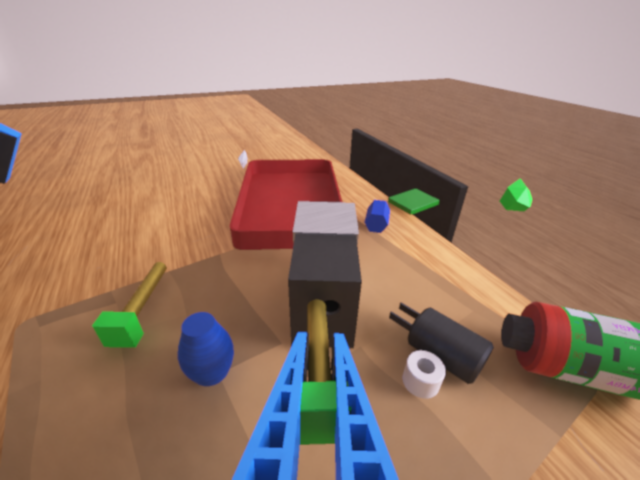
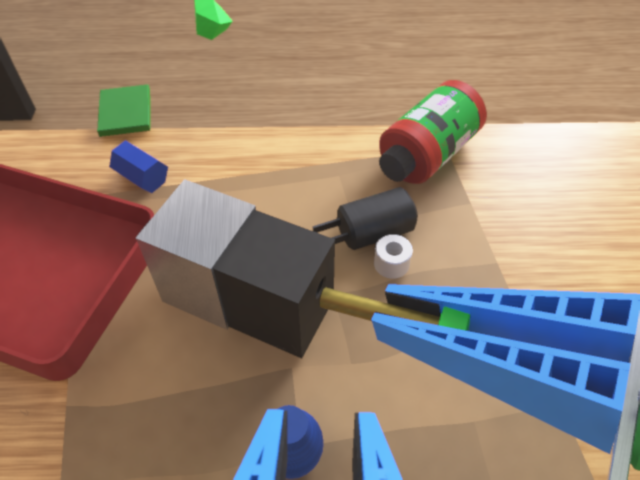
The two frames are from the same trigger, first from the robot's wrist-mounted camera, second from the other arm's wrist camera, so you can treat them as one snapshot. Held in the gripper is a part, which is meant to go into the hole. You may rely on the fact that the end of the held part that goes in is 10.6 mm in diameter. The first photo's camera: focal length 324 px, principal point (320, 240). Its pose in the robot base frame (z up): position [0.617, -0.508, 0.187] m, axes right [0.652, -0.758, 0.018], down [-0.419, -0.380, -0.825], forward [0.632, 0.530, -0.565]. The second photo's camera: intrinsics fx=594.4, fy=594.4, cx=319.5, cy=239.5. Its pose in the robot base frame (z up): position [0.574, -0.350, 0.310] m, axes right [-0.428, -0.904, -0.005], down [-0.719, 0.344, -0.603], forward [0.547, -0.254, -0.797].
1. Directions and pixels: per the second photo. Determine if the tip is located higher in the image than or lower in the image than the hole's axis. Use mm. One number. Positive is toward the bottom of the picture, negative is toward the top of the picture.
4
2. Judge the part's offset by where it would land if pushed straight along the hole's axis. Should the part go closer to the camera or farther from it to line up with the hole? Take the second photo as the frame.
Farther
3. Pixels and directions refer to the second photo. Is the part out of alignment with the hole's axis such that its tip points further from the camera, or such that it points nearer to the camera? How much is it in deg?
5° further
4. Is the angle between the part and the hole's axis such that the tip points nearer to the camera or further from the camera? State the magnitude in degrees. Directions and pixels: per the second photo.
5° further
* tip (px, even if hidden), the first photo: (316, 306)
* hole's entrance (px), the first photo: (330, 307)
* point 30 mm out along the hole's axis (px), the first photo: (330, 348)
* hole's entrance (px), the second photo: (321, 287)
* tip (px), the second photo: (322, 297)
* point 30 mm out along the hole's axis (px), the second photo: (372, 308)
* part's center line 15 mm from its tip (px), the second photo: (350, 304)
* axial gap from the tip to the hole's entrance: 5 mm
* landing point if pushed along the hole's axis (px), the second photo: (313, 293)
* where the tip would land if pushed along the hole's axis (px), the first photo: (316, 300)
